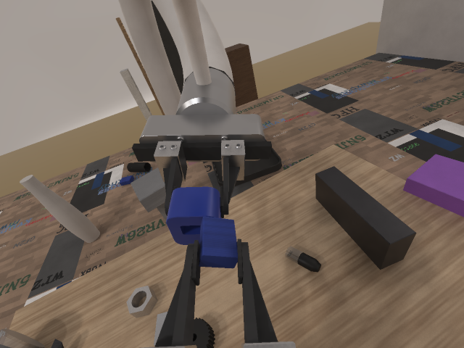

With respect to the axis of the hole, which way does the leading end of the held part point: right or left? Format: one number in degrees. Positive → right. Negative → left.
-3

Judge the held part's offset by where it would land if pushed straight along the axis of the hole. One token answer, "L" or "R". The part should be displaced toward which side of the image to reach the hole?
L

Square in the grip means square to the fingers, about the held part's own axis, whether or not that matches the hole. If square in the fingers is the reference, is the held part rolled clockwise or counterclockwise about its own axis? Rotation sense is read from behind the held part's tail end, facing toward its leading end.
clockwise

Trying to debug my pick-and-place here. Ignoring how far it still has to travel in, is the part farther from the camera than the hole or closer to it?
Closer

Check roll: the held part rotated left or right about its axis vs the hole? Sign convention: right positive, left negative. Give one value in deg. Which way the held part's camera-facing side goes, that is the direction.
16

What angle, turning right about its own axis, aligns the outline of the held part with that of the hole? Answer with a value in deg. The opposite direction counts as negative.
-16

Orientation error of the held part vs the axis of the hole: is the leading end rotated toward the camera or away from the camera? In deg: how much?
away, 11°

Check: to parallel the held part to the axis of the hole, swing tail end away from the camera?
yes
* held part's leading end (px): [217, 223]
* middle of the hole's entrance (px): [197, 230]
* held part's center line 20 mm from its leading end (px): [218, 256]
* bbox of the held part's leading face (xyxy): [200, 216, 234, 230]
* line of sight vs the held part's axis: 49°
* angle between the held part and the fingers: 16°
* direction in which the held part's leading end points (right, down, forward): [-0.10, -0.60, 0.79]
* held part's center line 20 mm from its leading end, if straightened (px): [216, 260]
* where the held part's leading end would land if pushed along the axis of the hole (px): [217, 221]
